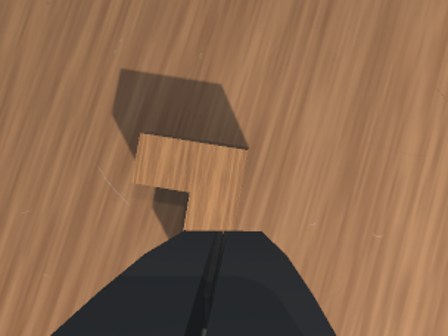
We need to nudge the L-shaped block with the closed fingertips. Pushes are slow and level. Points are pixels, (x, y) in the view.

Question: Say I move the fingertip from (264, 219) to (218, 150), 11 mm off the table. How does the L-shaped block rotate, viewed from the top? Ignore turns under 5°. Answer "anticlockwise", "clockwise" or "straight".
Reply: anticlockwise
